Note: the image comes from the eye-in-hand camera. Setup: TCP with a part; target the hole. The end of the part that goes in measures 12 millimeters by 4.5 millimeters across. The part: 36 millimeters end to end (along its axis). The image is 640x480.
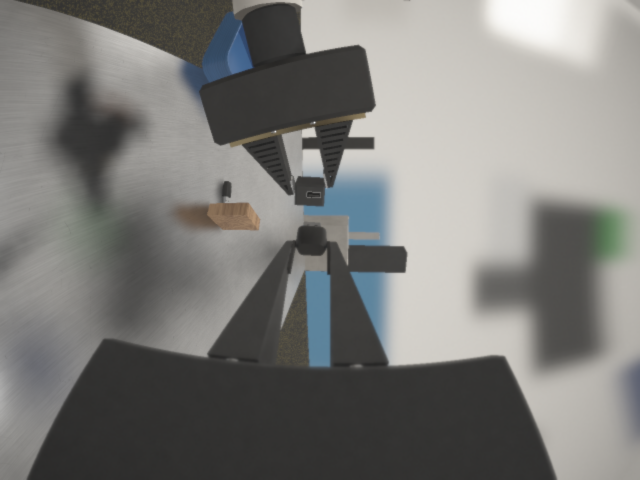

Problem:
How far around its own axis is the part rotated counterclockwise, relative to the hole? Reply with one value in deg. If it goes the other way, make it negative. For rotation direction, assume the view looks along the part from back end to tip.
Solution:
-1
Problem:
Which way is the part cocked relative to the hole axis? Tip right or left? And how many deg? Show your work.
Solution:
Tip at [312, 224]
30 mm back along its center line: [311, 245]
If it were straight, that would be at [309, 245]
The difference has a component of 1.5 px right
At about 1.68 px/mm, that's 1.5 / 1.68 = 0.9 mm
Its back end leans asin(0.9 / 30) = 2° that way, so its tip points left
Answer: Left, 2°
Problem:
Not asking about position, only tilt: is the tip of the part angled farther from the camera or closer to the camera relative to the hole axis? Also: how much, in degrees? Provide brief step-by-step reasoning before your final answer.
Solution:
If it were straight, the part would be seen about 24° from end-on
It's seen about 24° from end-on
Its back end leans 24 - 24 = 0°
Answer: 0°
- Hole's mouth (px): [313, 194]
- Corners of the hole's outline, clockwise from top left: [307, 191], [320, 192], [320, 197], [307, 197]
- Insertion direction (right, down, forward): [0.02, -0.46, 0.89]
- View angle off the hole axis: 18°
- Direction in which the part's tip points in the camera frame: [-0.01, -0.45, 0.89]
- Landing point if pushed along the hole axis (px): [315, 193]
